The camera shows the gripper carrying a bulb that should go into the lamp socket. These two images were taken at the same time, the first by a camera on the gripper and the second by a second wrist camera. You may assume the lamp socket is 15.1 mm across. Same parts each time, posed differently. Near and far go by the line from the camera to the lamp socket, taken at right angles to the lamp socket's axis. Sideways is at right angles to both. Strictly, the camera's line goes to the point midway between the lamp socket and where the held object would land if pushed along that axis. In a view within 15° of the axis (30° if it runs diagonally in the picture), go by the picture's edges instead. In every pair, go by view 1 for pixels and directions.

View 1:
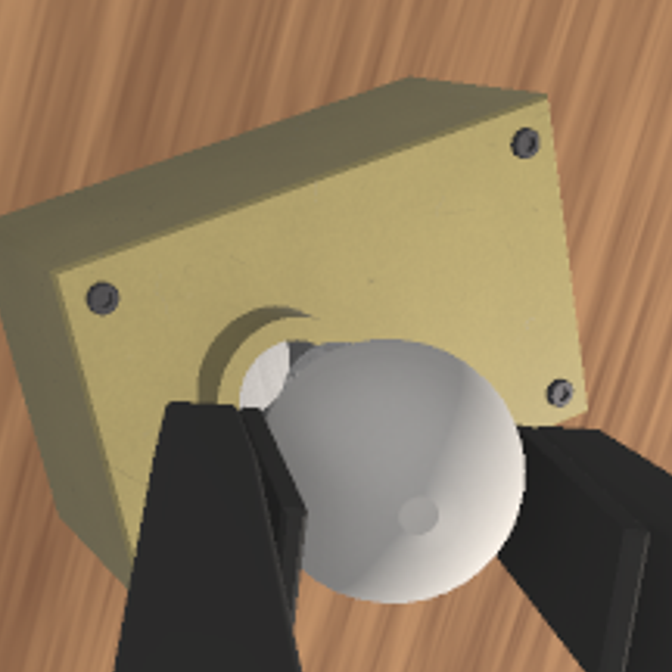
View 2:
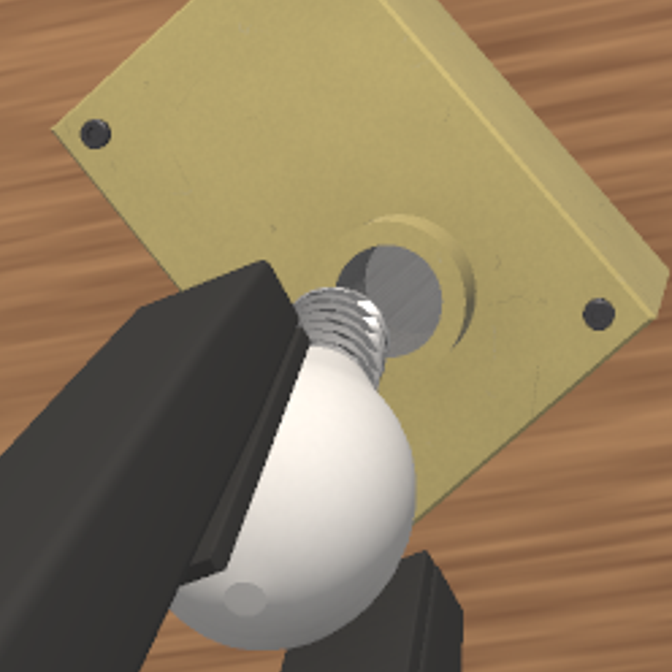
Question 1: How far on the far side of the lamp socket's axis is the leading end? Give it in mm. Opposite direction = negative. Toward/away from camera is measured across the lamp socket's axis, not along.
-1.9

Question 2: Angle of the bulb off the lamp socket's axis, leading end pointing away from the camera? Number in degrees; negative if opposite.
18.2
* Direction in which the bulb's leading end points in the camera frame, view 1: [-0.02, -0.25, 0.97]

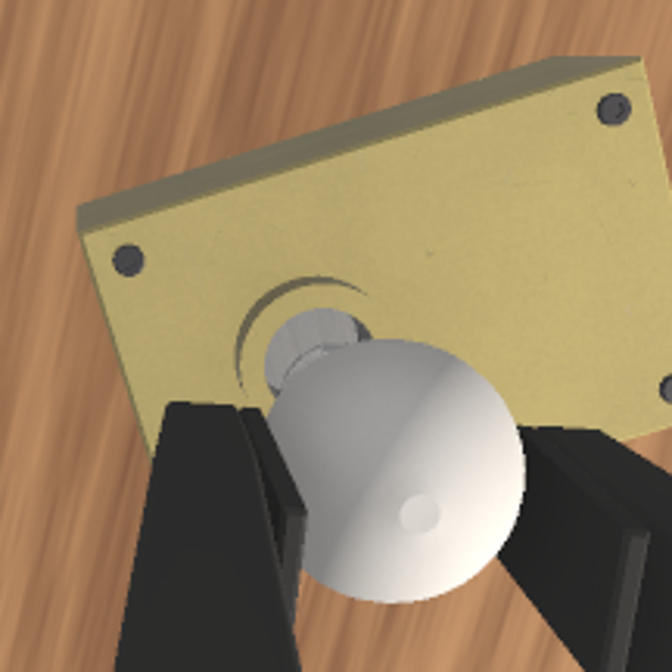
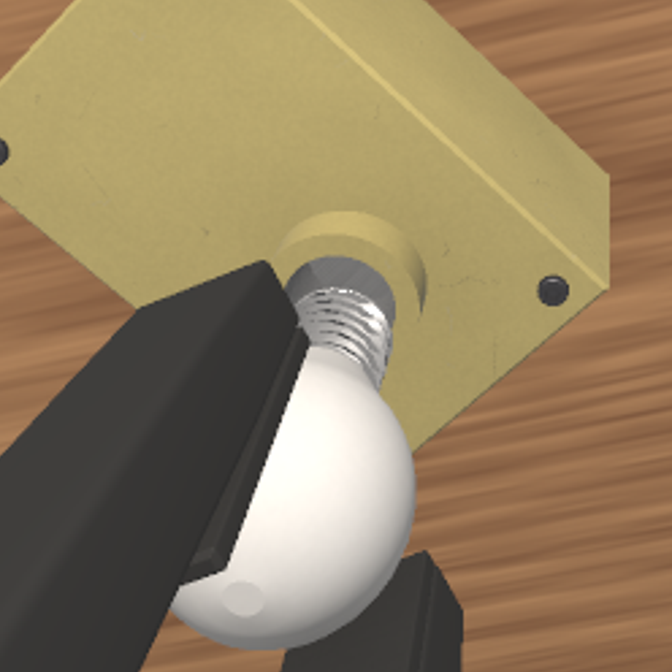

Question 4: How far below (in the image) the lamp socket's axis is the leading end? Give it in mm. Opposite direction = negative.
2.0

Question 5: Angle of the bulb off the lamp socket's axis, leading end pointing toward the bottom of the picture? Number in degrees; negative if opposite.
-1.3
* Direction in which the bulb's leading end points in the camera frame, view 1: [-0.04, -0.24, 0.97]

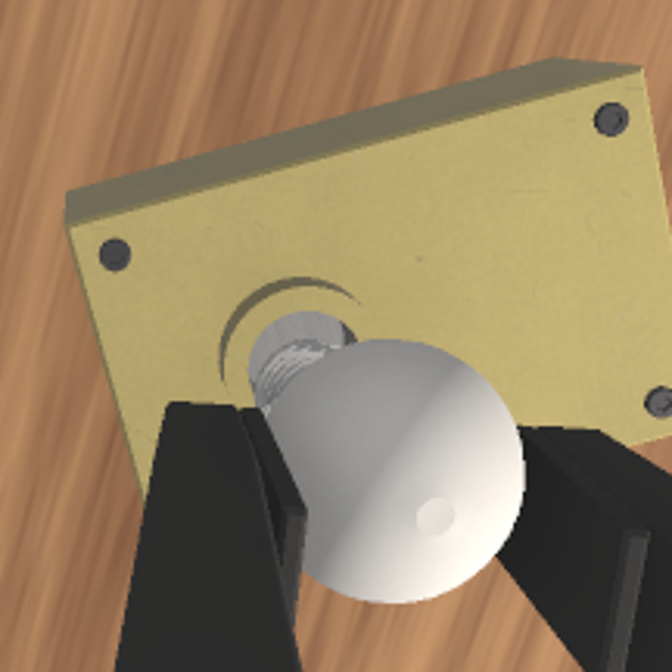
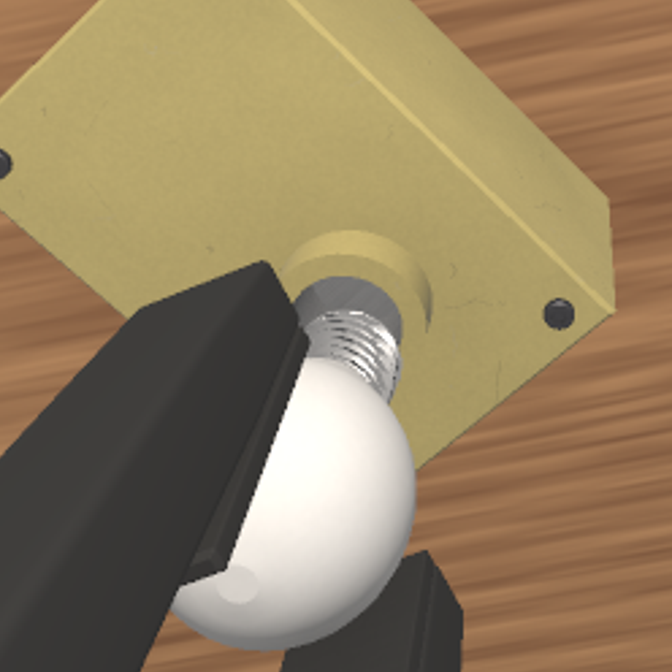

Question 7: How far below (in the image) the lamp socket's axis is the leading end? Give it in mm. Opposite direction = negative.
1.3

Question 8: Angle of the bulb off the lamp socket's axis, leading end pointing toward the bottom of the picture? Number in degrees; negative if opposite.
-0.7
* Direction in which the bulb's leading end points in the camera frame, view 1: [-0.15, -0.26, 0.95]

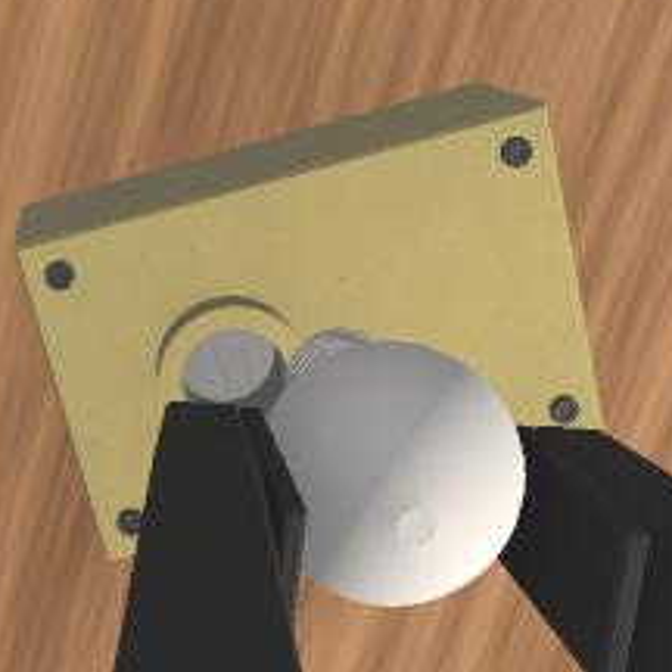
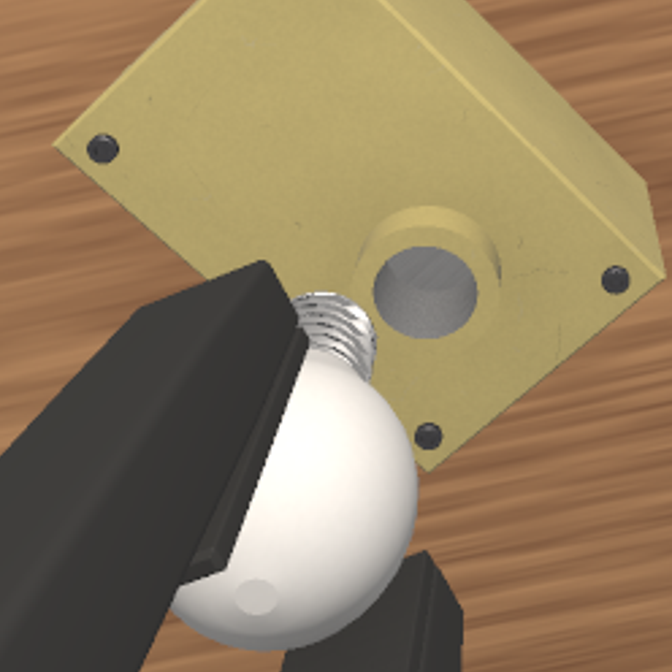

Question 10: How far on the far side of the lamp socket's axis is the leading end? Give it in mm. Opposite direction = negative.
-1.4

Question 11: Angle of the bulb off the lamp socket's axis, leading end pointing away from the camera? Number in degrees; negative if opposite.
-1.6
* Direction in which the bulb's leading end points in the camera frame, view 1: [-0.02, -0.32, 0.95]

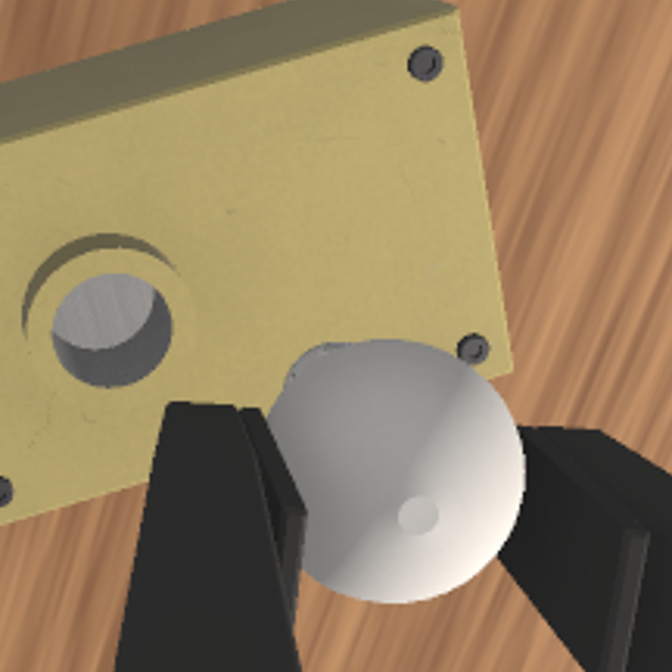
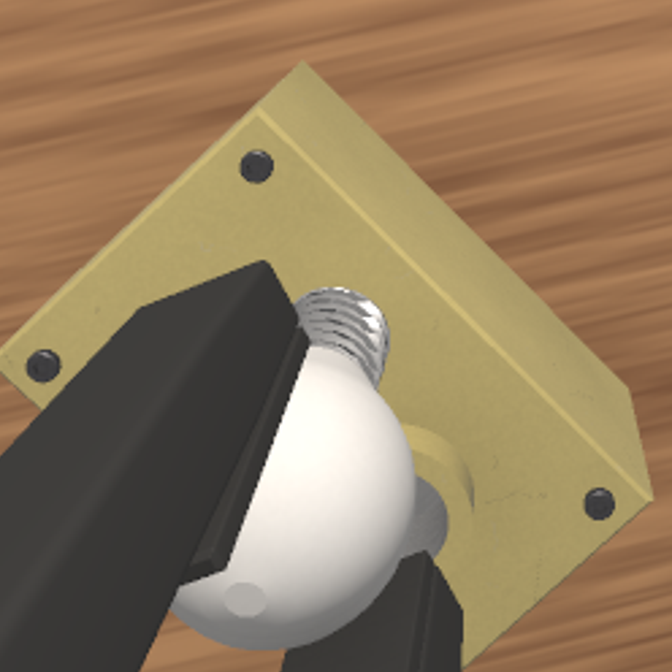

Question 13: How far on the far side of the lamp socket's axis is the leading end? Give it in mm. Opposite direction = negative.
21.0

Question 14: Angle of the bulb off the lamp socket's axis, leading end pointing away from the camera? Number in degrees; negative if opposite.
9.5
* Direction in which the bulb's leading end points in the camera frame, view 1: [-0.02, -0.25, 0.97]
